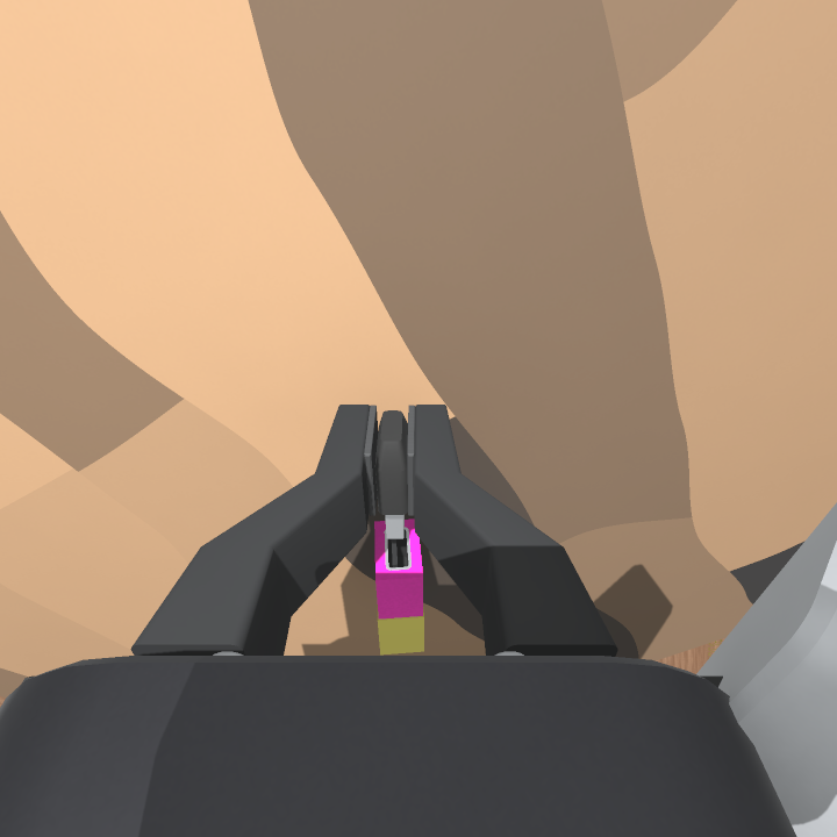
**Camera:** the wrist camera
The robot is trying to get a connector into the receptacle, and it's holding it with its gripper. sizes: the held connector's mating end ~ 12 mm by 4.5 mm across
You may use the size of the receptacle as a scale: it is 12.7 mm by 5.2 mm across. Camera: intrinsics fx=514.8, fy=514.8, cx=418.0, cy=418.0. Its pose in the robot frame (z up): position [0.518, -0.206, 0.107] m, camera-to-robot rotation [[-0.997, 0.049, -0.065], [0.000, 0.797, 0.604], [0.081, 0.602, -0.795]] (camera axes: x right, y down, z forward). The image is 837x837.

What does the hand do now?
Swing the connector's tail end 2° away from the camera, pivoting on its tip. Turn it 5° counterclockwise, as seen from its tail end. Move the connector 3.5 mm toward the camera. Then slide it straight in.
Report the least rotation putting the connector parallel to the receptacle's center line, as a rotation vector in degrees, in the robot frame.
[2, 0, 0]
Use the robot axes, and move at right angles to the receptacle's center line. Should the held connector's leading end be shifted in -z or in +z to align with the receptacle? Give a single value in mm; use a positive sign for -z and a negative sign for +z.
-3.5
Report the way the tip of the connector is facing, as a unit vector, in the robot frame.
[0.00, 1.00, -0.04]
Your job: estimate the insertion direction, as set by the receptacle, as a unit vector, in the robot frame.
[0.00, 1.00, 0.00]
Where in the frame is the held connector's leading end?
(395, 521)
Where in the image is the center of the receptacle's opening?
(397, 547)
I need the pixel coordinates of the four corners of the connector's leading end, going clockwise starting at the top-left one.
(388, 503), (404, 503), (403, 539), (386, 539)
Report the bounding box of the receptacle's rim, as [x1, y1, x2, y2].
[387, 529, 408, 568]
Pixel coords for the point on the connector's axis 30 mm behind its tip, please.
(392, 436)
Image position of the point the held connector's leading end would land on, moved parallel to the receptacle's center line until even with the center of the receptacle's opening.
(396, 537)
